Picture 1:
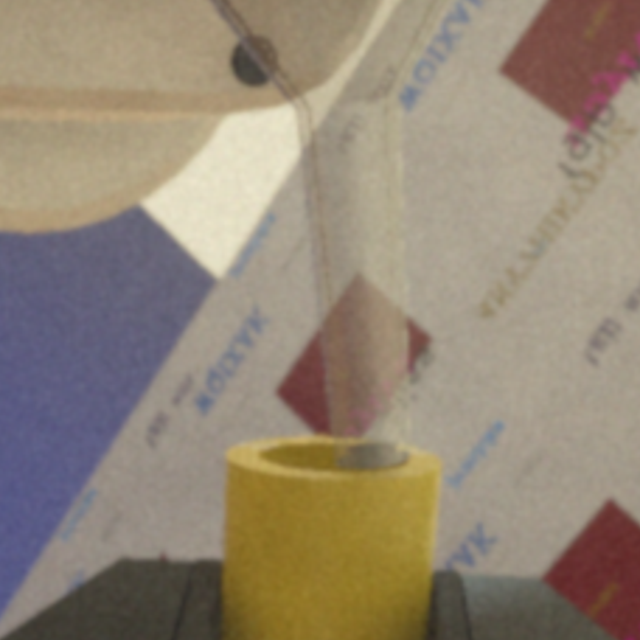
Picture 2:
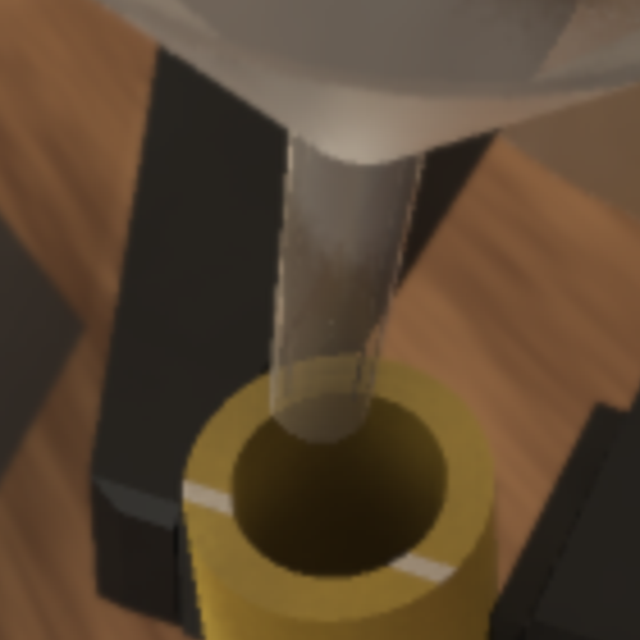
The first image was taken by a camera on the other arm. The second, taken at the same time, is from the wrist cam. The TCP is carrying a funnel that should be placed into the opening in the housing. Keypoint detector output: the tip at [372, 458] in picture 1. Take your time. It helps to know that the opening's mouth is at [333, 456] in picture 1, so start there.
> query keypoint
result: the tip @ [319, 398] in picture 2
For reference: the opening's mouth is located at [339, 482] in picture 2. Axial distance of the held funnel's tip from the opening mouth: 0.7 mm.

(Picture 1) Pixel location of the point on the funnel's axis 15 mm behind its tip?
[357, 242]
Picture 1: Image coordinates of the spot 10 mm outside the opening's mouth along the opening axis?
[341, 319]
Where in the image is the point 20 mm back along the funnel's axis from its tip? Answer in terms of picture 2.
[355, 158]
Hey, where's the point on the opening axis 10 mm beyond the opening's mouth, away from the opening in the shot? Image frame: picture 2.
[327, 367]
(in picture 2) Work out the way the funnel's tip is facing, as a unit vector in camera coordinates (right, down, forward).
[-0.15, 0.73, 0.67]
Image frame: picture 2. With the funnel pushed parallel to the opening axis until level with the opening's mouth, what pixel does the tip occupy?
[320, 406]
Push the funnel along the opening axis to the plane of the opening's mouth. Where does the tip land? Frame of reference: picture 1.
[372, 469]
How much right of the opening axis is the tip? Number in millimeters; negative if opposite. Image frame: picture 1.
2.9
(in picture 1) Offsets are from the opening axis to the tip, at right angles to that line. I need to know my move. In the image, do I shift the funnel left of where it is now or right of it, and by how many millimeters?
Left of it, 2.9 mm
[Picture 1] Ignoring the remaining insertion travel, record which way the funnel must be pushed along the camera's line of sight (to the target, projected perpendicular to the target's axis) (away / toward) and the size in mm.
Away, 4.0 mm
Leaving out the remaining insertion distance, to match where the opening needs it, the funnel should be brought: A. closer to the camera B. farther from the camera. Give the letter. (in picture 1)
B
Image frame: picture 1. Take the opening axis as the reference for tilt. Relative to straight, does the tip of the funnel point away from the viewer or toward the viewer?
away
